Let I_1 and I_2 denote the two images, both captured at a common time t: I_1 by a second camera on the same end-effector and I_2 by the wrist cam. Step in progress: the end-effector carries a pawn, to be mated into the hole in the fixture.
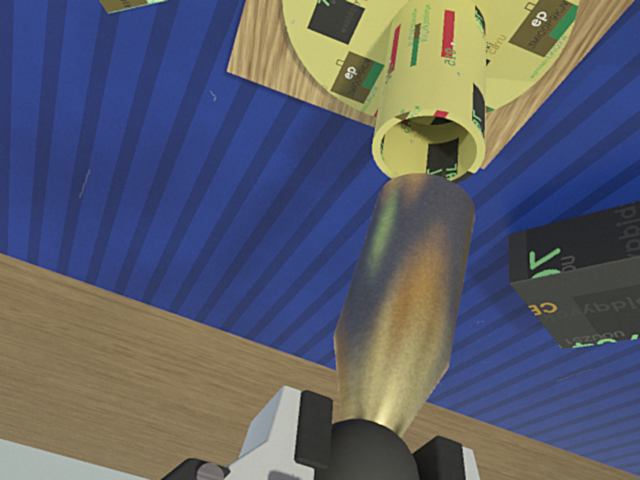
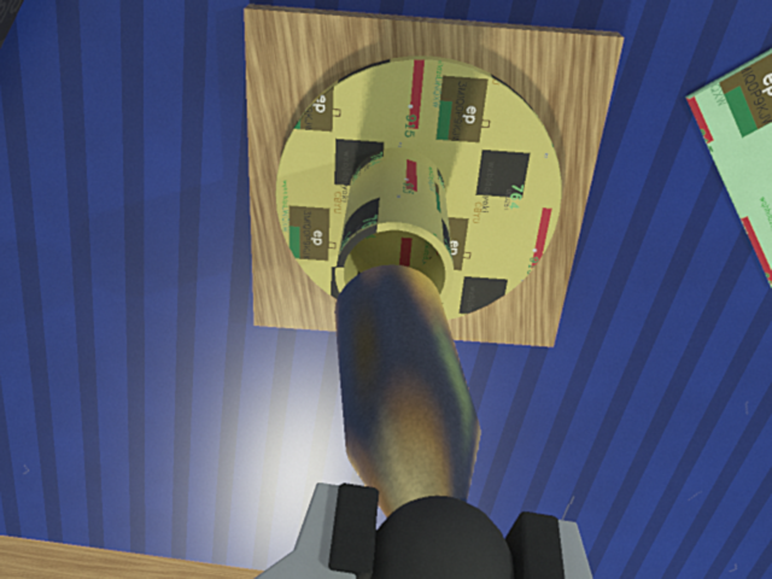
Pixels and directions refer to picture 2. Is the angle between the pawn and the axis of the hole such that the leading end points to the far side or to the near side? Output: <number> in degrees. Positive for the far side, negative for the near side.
-1

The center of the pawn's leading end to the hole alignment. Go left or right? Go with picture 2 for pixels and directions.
right

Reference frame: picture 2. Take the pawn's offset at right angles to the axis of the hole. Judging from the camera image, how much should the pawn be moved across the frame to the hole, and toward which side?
1.4 mm toward the right

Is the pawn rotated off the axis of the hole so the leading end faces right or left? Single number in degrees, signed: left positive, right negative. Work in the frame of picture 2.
+8

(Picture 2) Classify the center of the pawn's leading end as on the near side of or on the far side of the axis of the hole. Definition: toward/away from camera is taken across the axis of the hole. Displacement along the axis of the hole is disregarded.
near side

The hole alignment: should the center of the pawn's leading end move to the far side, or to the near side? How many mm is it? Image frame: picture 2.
1.4 mm to the far side
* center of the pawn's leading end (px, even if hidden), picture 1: (425,208)
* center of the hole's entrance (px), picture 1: (427,151)
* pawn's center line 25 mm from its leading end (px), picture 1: (408,276)
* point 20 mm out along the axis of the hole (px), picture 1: (423,202)
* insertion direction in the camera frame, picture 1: [0.16, -0.80, 0.58]
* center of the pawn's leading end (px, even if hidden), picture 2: (387,310)
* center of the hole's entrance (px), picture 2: (394,275)
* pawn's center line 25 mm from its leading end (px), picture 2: (399,370)
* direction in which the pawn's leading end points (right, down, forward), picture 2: [-0.11, -0.53, 0.84]
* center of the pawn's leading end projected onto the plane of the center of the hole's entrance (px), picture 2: (389,271)
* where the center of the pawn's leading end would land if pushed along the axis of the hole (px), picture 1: (429,156)
